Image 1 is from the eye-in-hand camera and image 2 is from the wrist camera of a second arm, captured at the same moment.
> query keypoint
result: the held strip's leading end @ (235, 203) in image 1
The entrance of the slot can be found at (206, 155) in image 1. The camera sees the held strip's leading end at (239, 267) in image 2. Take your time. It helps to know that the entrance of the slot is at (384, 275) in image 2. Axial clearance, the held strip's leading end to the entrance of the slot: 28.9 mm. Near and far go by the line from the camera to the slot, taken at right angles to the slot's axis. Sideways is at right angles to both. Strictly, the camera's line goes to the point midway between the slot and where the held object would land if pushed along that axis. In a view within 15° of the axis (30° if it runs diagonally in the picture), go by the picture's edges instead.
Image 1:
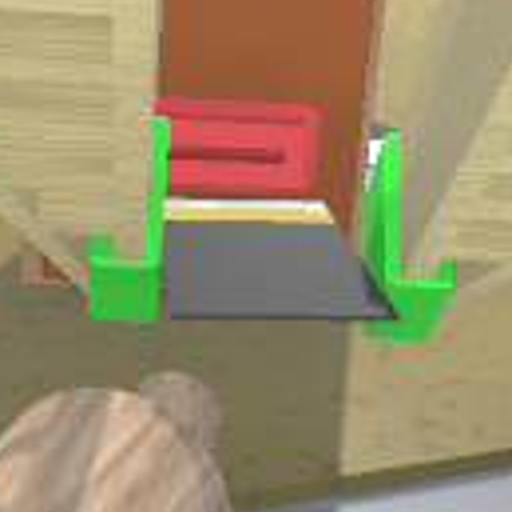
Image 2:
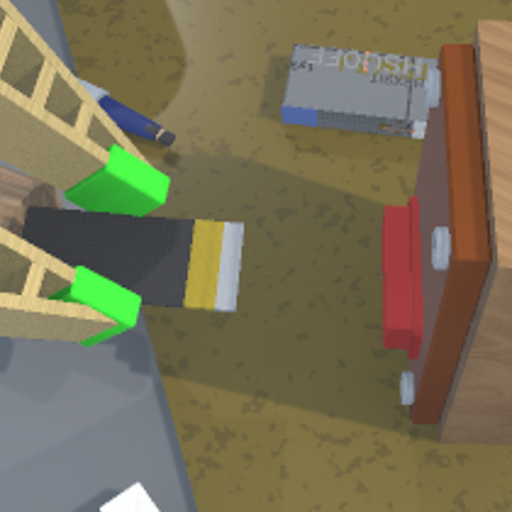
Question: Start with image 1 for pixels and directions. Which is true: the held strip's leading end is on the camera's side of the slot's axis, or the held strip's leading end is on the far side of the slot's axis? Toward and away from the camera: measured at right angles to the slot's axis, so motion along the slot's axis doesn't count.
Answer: camera's side
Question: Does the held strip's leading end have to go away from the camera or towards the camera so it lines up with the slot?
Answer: away
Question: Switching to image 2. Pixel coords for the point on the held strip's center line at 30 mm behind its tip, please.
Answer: (88, 254)
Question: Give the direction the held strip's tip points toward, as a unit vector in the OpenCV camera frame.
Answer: [1.00, 0.08, 0.05]
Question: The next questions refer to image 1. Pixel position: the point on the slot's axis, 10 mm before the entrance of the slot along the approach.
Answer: (214, 175)
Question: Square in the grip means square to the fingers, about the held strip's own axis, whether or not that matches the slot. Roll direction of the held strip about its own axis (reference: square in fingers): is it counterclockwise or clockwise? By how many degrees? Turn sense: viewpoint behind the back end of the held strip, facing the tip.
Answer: counterclockwise, 2°
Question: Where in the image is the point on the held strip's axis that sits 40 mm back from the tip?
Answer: (281, 305)
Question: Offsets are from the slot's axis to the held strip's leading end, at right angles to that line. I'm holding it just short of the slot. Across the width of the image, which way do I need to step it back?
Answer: To the left.
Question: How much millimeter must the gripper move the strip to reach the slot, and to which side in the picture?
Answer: 0.9 mm to the left
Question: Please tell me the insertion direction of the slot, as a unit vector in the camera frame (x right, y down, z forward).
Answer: [-0.11, -0.28, 0.95]
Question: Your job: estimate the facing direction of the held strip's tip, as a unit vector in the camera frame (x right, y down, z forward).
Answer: [-0.08, -0.22, 0.97]
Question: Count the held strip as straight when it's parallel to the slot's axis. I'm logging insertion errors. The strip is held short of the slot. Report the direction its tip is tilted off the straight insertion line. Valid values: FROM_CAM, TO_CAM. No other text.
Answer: FROM_CAM
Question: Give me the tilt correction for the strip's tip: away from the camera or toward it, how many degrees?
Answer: Toward the camera, 4°
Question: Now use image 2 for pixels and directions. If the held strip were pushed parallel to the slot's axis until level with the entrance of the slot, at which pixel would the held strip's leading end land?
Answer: (384, 271)
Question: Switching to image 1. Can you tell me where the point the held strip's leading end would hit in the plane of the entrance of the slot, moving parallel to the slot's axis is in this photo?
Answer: (208, 141)
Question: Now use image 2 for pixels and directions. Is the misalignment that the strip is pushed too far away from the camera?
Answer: No
